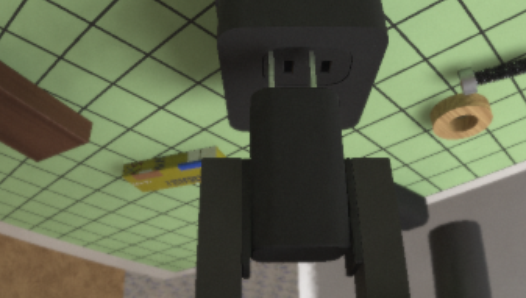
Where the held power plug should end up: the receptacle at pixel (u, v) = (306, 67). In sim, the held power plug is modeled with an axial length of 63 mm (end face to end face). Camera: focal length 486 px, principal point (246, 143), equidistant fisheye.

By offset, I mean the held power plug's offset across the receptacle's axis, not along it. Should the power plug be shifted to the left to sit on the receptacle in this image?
No
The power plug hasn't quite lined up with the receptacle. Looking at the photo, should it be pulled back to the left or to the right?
It should be pulled back to the right.
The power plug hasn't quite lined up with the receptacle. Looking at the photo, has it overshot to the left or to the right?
It has overshot to the left.
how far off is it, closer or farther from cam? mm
closer, 10.7 mm
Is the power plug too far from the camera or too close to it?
Too close to the camera, by 10.7 mm.
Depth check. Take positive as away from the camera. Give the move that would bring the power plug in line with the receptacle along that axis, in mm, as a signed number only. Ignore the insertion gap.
+10.7
